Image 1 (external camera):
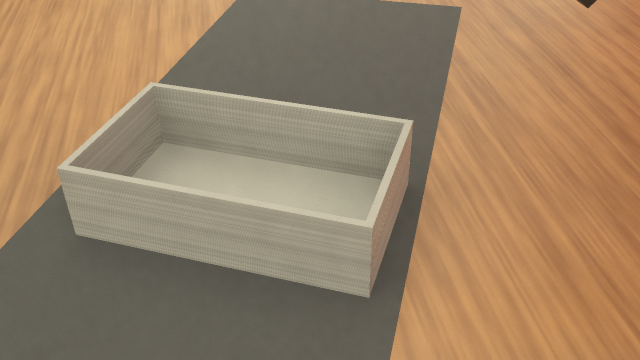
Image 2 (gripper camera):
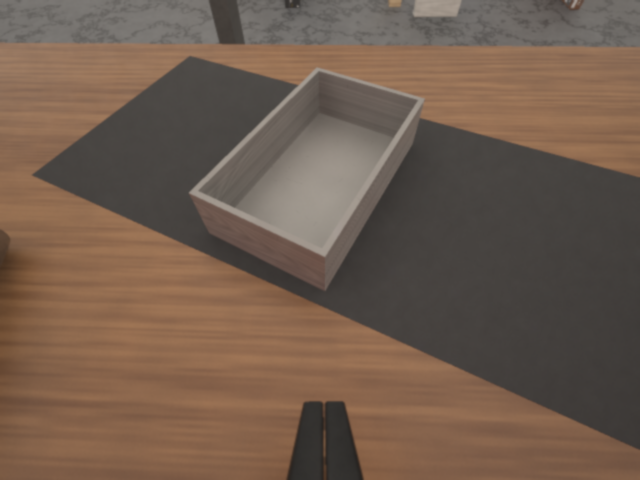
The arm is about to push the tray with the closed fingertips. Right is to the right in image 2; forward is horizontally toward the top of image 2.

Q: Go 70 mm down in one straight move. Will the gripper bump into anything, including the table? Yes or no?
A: No
